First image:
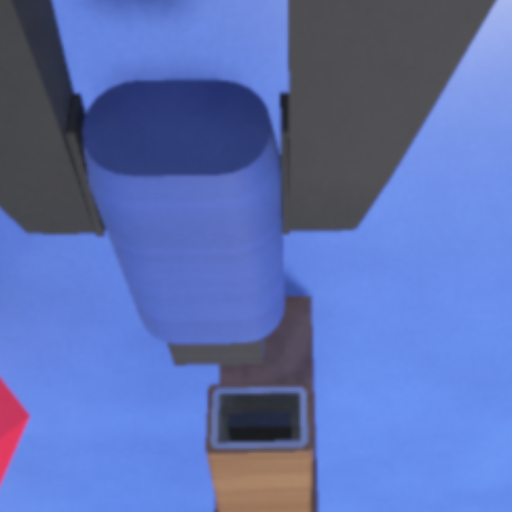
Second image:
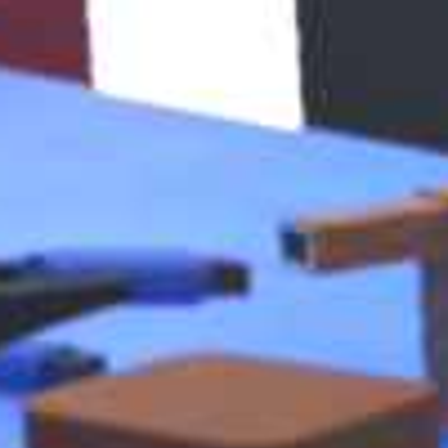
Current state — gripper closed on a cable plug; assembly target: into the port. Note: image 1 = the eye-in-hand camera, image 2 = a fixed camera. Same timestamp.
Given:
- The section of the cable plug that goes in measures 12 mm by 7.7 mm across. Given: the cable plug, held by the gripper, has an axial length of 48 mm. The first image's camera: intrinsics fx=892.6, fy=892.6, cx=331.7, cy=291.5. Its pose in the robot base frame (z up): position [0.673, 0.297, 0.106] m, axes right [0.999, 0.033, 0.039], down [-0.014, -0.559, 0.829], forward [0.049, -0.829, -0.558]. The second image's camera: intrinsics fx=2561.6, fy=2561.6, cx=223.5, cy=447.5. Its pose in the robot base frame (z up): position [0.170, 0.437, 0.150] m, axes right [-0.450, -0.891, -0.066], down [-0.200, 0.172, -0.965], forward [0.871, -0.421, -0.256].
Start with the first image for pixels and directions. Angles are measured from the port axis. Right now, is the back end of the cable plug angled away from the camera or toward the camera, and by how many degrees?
Toward the camera, 7.8 degrees
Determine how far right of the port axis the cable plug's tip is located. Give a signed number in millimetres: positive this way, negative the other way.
-4.4
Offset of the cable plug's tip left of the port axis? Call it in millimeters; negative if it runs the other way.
+4.4
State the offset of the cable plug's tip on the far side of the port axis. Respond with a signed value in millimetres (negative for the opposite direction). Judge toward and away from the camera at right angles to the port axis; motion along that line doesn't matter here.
+4.1
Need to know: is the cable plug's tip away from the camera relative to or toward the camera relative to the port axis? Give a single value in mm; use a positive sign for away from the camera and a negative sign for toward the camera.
+4.1
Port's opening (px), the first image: (259, 417)
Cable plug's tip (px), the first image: (219, 339)
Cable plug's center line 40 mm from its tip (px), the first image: (187, 176)
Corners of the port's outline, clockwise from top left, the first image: (219, 394), (300, 392), (301, 441), (217, 443)
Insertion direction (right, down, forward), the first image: [-0.03, 0.56, 0.83]
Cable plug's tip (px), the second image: (238, 277)
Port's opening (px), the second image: (295, 247)
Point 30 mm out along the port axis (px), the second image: (174, 266)
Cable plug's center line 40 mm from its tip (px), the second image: (70, 278)
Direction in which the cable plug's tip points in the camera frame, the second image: [0.89, -0.04, 0.45]
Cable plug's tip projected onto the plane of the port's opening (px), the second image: (306, 265)
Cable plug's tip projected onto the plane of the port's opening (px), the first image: (227, 396)
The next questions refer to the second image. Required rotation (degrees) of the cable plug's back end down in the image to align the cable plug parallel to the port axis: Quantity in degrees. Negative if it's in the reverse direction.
+7.6
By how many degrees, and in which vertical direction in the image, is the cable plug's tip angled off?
7.6° down
